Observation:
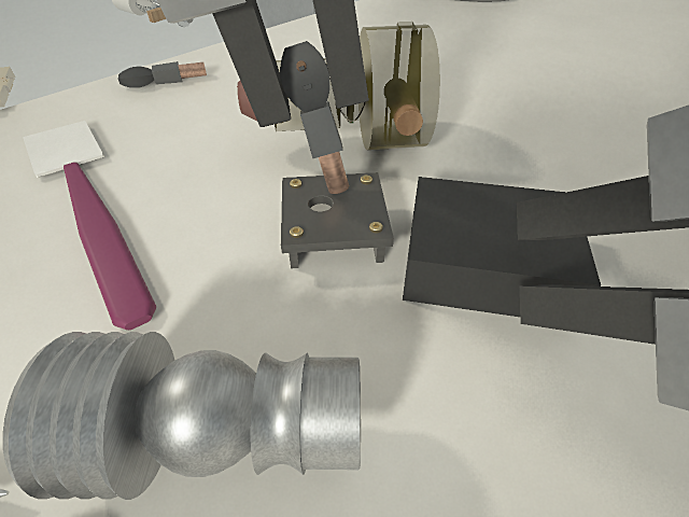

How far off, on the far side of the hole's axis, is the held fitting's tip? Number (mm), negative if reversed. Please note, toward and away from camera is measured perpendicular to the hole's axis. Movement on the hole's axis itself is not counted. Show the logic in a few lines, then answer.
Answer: Lower end at (339, 189), hole at (320, 203)
Gap along the axis ≈ 2.1 mm
Pushed straight in, it lands at (339, 193)
Its miss has a component of 9.0 px away from the camera
Scale that way ≈ 1.62 px/mm
Offset = 9.0 / 1.62 = 5.6 mm
So: 5.6
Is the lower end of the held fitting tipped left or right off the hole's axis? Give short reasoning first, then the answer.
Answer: Lower end at (339, 189)
50 mm back along its center line: (297, 51)
If it were straight, that would be at (336, 54)
The difference has a component of 39.6 px left
At about 3.19 px/mm, that's 39.6 / 3.19 = 12.4 mm
Its tail end leans asin(12.4 / 50) = 14° that way, so its lower end points right
So: Right
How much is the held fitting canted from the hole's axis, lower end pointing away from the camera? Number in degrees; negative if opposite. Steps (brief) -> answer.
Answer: If it were straight, the held fitting would be seen about 53° from end-on
It's seen about 68° from end-on
Its tail end leans 68 - 53 = 15° away from the camera, so its lower end points toward the camera
So: -15
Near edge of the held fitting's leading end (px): (338, 193)
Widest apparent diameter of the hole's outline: 25 px
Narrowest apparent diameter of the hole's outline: 15 px
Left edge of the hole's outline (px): (308, 203)
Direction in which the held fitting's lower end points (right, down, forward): [0.26, 0.82, 0.51]
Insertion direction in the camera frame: [0.01, 0.70, 0.72]
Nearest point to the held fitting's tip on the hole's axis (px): (320, 198)
